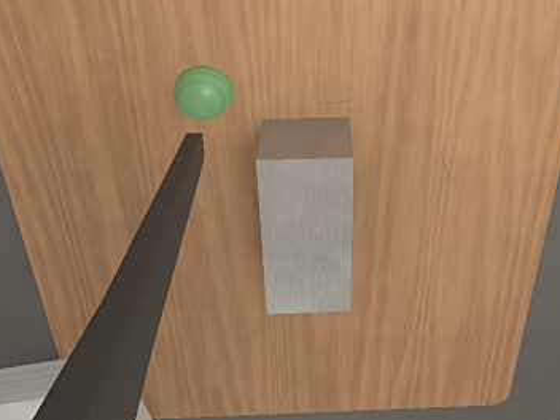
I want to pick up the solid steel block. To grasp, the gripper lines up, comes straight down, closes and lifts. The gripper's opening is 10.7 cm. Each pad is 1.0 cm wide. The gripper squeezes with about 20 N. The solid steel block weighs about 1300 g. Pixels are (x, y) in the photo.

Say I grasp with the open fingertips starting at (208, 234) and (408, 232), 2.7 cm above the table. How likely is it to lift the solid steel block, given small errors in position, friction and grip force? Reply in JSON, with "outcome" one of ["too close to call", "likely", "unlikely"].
{"outcome": "too close to call"}
